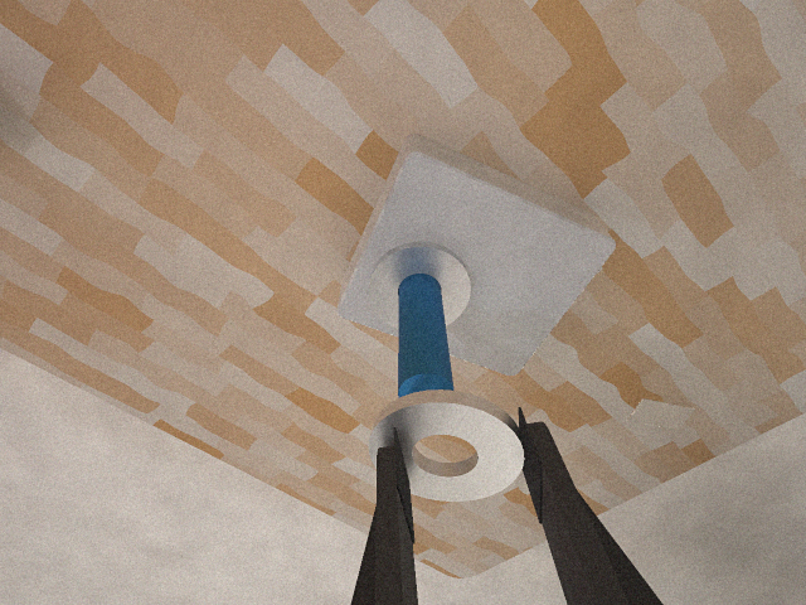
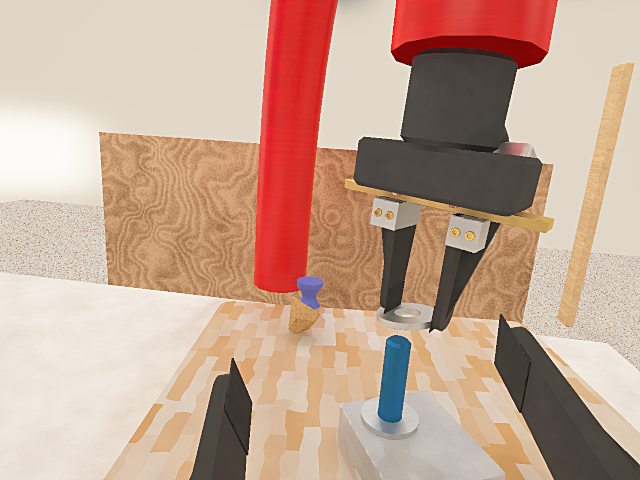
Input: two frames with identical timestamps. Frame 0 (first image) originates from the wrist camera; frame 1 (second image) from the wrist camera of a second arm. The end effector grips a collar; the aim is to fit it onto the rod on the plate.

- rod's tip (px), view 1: (426, 399)
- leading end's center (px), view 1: (445, 442)
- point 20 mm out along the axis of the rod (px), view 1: (430, 455)
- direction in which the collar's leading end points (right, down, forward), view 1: [0.12, -0.58, 0.81]
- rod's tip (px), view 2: (398, 339)
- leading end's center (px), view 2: (407, 319)
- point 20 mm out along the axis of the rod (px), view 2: (402, 311)
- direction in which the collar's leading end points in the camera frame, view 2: [0.04, 0.99, 0.16]
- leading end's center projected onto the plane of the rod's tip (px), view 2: (404, 341)
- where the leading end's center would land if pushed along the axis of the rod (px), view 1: (441, 397)
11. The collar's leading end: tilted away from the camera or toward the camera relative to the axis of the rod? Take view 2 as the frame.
toward
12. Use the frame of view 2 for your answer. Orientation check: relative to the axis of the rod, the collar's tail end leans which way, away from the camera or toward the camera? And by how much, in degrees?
away, 3°
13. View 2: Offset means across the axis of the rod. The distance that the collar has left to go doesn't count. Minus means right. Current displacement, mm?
-3.9 mm
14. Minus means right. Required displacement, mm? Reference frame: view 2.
3.9 mm
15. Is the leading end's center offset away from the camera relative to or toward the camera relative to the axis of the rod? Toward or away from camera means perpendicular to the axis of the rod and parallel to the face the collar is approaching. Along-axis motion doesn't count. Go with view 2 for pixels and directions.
toward
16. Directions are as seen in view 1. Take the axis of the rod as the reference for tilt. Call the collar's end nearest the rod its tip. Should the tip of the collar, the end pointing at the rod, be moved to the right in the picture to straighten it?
No
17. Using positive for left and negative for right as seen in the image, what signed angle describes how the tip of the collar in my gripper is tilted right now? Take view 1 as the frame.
-7°
